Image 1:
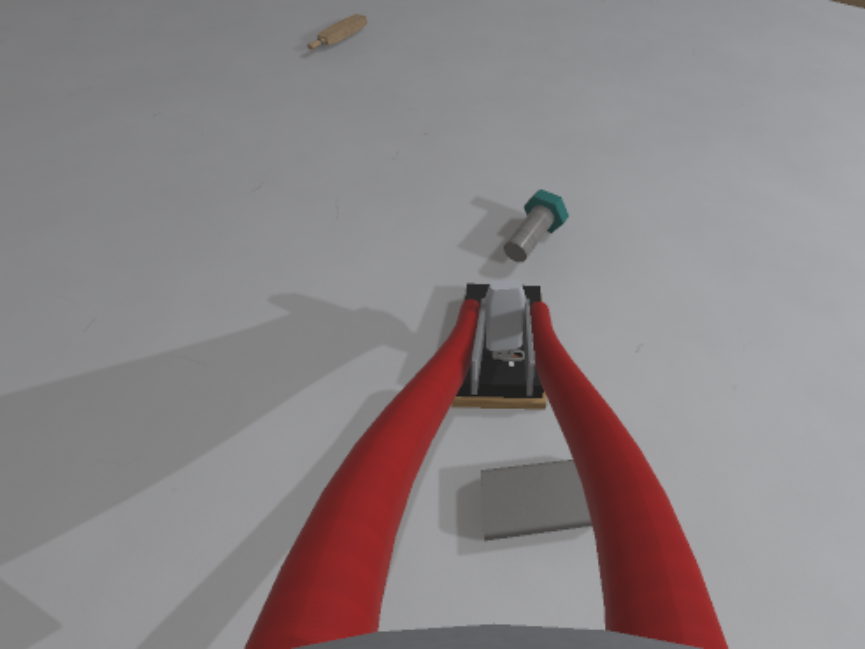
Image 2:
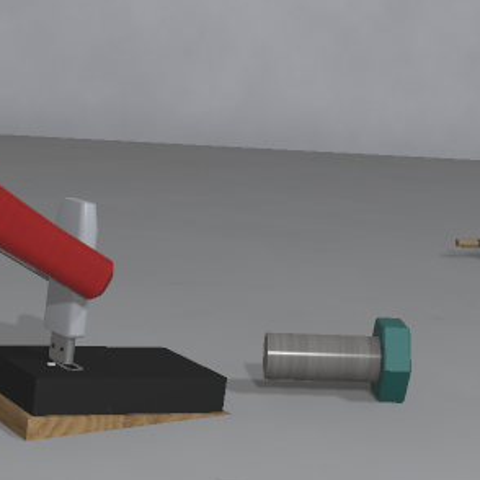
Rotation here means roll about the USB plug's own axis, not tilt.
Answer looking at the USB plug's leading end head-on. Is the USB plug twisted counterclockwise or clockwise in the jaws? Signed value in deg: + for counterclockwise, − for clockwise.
-9

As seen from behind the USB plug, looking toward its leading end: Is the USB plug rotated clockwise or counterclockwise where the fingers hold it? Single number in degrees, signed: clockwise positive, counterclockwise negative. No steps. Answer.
-9
